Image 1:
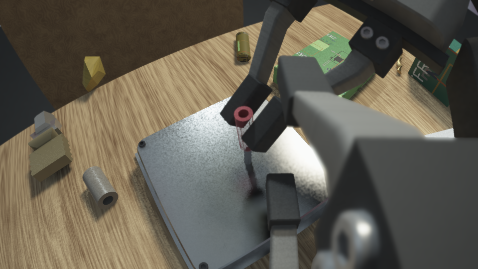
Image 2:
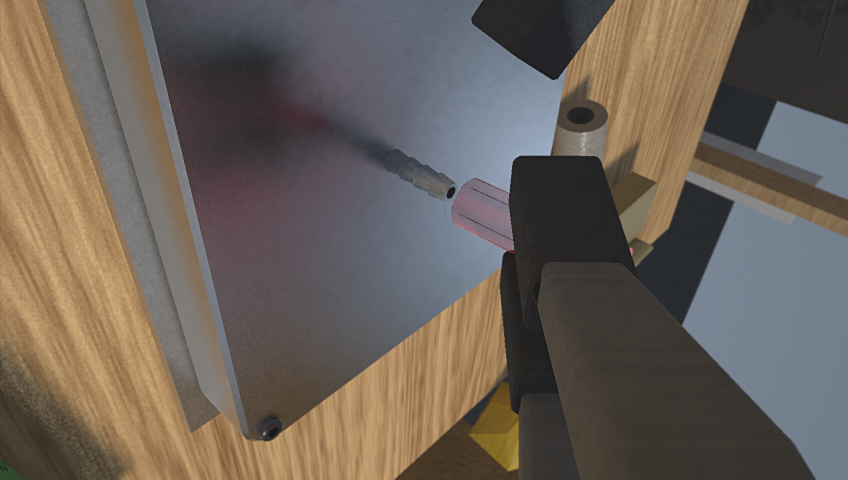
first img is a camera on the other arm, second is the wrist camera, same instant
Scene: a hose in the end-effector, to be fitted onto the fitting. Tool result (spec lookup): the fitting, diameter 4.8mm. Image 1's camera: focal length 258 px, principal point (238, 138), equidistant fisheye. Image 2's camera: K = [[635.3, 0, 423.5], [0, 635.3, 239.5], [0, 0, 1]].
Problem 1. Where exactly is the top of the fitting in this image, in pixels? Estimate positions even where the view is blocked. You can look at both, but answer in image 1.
(247, 148)
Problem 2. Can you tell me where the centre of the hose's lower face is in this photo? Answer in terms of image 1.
(247, 145)
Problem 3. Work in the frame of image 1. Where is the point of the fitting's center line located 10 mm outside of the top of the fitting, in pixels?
(247, 138)
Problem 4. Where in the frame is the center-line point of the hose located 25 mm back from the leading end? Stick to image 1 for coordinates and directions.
(244, 118)
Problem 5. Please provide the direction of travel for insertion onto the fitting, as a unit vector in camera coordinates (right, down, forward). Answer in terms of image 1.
[0.03, 0.57, 0.82]
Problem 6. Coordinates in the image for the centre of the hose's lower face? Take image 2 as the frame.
(465, 201)
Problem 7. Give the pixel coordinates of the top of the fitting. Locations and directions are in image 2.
(451, 192)
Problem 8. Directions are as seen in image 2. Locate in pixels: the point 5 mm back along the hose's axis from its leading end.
(489, 212)
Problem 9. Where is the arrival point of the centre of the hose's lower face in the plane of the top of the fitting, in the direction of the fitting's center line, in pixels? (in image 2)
(451, 193)
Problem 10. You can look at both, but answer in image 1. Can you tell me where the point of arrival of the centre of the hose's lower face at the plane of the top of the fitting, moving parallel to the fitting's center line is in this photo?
(247, 148)
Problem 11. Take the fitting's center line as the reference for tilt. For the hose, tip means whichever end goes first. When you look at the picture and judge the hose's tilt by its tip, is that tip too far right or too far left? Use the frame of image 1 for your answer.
The tip is too far right.
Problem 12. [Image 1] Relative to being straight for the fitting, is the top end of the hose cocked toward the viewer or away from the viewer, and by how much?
Toward the viewer, 2.6°
